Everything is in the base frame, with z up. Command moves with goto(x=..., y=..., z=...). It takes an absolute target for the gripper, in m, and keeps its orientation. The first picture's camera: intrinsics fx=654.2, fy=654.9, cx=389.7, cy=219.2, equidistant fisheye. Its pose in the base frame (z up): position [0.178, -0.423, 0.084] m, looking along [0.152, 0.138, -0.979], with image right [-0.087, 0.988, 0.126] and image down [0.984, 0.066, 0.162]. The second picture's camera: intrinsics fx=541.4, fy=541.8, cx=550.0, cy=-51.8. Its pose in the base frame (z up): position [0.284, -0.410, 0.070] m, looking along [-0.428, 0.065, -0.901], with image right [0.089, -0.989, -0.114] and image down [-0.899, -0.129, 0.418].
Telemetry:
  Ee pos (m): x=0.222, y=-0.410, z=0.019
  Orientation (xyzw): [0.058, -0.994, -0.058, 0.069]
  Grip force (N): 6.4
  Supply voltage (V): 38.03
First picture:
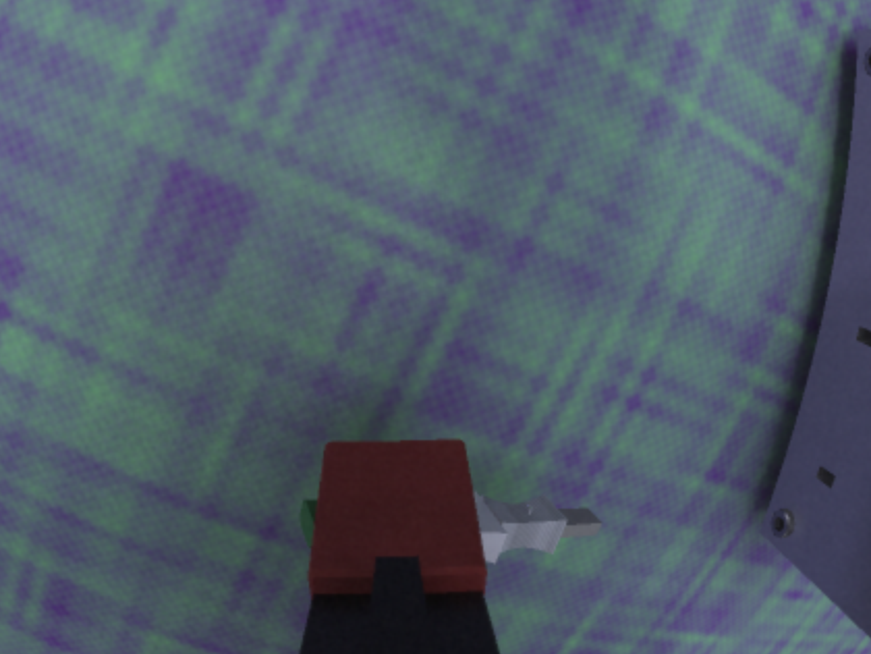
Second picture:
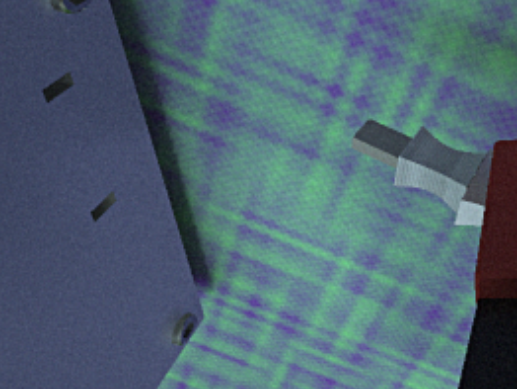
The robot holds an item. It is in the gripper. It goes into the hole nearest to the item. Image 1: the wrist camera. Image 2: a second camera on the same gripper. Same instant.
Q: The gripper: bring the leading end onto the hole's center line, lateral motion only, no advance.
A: goto(x=0.221, y=-0.410, z=0.018)
